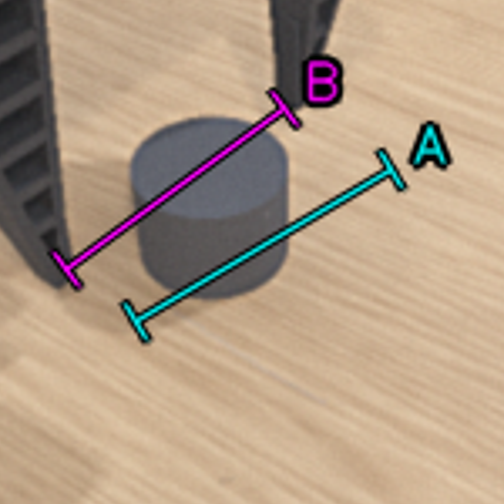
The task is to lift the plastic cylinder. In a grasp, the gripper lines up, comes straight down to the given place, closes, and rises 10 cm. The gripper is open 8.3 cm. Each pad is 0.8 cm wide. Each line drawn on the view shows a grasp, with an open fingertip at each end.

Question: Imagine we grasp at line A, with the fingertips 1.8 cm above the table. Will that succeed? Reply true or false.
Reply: false
